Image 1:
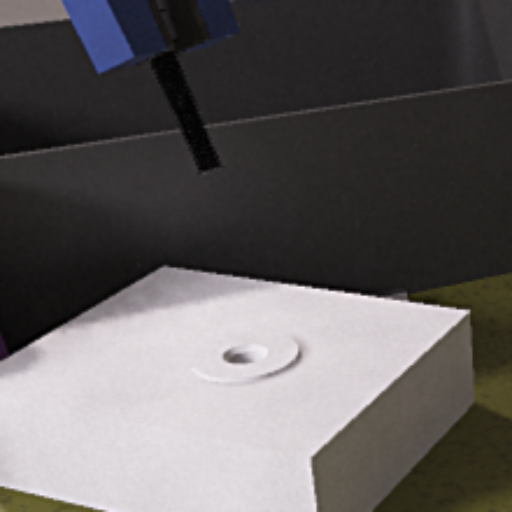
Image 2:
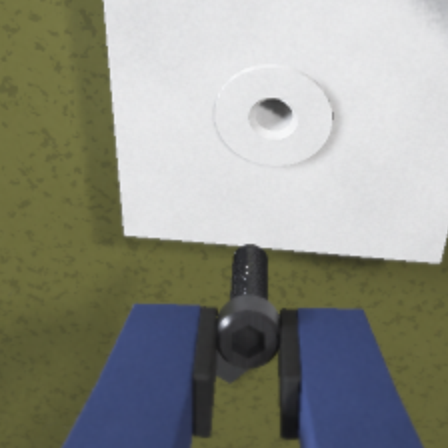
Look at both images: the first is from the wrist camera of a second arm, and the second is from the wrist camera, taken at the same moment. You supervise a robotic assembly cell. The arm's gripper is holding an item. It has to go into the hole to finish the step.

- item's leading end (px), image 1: [211, 171]
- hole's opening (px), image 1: [244, 354]
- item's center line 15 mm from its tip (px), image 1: [180, 97]
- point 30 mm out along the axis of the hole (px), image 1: [224, 220]
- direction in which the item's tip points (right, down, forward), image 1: [0.35, 0.90, 0.27]
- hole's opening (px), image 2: [273, 118]
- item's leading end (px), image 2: [250, 259]
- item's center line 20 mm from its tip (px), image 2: [248, 309]
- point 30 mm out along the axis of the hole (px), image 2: [259, 222]
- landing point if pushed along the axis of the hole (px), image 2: [269, 115]
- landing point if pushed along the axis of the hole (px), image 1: [240, 355]
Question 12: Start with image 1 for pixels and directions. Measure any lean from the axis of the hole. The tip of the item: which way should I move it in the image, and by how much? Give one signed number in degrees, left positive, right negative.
15°
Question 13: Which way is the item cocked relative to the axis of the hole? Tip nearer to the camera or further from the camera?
nearer
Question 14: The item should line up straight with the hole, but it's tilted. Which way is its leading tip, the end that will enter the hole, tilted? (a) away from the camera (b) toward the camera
b
